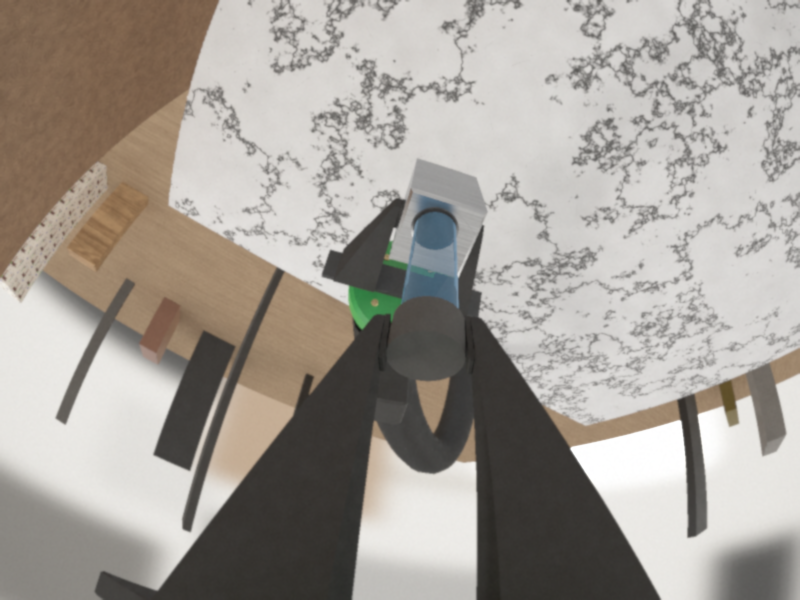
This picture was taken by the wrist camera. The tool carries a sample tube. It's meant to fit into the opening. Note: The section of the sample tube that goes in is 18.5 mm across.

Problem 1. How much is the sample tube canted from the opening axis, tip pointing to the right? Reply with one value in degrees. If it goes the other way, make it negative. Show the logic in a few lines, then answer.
Tip at (435, 229)
50 mm back along its center line: (429, 305)
If it were straight, that would be at (433, 300)
The difference has a component of 3.7 px to the left
At about 3.11 px/mm, that's 3.7 / 3.11 = 1.2 mm
Its tail end leans asin(1.2 / 50) = 1° that way, so its tip points to the right
So: 1
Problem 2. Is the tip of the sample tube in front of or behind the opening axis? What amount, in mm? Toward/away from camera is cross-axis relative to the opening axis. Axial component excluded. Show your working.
Tip at (435, 229), opening at (434, 229)
Gap along the axis ≈ 4.3 mm
Pushed straight in, it lands at (435, 225)
Its miss has a component of 3.6 px toward the viewer
Scale that way ≈ 1.97 px/mm
Offset = 3.6 / 1.97 = 1.8 mm
So: 1.8 mm in front
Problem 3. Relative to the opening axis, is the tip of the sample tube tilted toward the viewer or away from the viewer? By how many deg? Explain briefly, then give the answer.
If it were straight, the sample tube would be seen about 27° from end-on
It's seen about 29° from end-on
Its tail end leans 29 - 27 = 2° away from the viewer, so its tip points toward the viewer
So: 2° toward
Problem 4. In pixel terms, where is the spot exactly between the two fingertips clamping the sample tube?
(427, 321)
